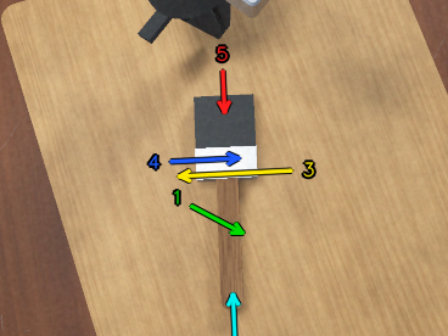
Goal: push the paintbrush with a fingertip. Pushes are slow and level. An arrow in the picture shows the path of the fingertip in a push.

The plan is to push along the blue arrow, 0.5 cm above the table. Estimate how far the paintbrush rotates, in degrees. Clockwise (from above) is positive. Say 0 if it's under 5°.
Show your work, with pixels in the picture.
The push goes from (171, 161) to (238, 158).
In the picture, it goes mostly right.
The center of mass is at (227, 177).
The push's line passes above the center of mass.
Pushing right, above the center of mass, turns it clockwise.
Answer: 23
